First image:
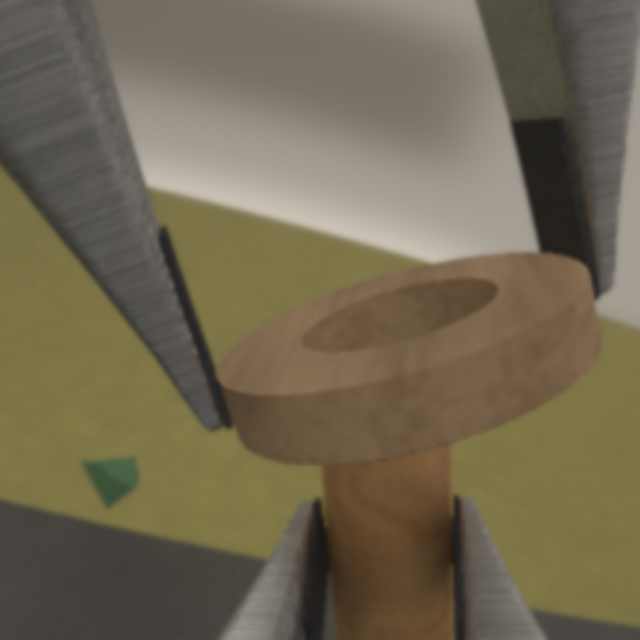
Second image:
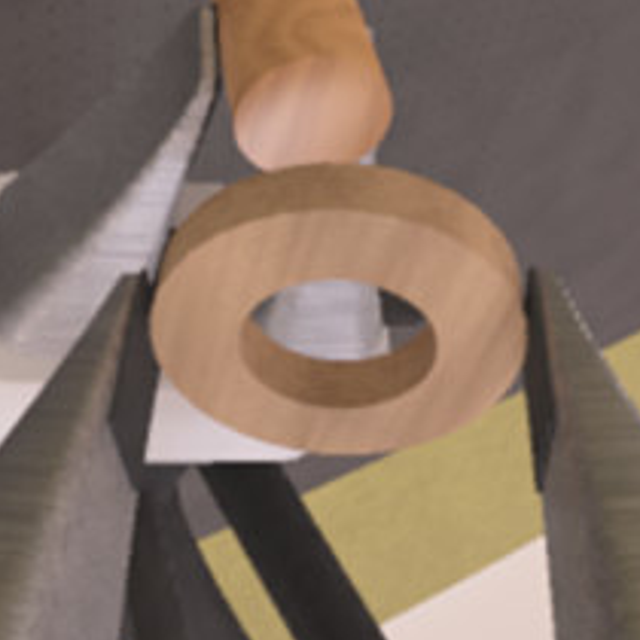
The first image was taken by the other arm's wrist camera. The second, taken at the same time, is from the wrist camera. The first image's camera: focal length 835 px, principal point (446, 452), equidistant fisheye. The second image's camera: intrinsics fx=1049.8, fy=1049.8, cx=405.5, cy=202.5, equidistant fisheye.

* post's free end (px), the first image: (385, 429)
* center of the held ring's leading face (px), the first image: (416, 374)
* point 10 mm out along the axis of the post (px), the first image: (383, 366)
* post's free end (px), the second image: (313, 119)
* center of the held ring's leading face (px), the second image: (339, 299)
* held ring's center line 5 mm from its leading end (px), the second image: (338, 328)
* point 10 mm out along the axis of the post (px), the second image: (328, 173)
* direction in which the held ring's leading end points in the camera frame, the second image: [-0.01, -0.67, 0.74]
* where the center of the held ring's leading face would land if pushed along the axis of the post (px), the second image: (318, 217)
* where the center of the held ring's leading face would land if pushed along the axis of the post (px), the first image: (419, 480)
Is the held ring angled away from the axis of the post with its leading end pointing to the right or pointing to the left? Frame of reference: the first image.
right
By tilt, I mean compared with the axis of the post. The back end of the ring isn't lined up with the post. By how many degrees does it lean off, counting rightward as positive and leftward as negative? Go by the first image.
-14°
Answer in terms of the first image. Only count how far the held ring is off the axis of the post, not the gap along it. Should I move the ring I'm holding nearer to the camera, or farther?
I should move it farther.
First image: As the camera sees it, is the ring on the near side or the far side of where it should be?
the near side
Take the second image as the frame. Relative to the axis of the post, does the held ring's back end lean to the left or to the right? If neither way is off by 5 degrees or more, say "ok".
left
